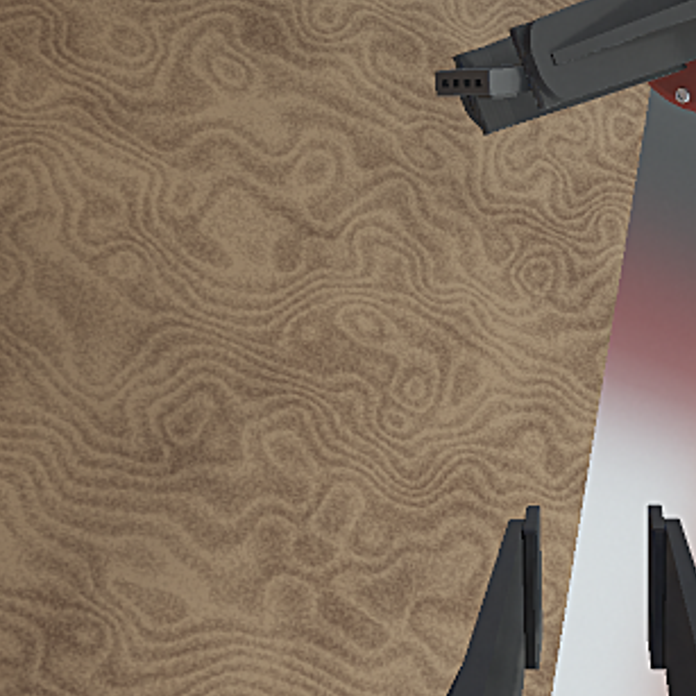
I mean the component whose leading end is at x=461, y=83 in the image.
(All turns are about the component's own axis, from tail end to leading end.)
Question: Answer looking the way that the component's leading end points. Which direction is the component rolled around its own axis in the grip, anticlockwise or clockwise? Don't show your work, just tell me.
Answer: anticlockwise
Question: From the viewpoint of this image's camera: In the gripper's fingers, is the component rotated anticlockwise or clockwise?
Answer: clockwise
